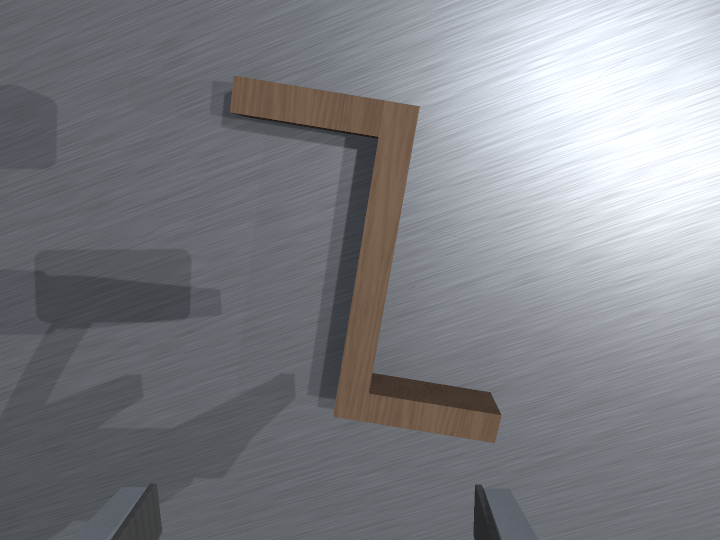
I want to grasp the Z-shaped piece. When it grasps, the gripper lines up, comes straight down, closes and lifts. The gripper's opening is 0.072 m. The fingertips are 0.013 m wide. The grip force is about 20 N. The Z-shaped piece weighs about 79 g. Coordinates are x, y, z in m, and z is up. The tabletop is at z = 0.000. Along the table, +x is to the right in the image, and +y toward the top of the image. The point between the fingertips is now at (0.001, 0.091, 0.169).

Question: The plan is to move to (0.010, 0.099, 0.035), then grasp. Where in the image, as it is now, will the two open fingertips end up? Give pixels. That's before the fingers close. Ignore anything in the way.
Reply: (292, 306) and (441, 305)

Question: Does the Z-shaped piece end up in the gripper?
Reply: No
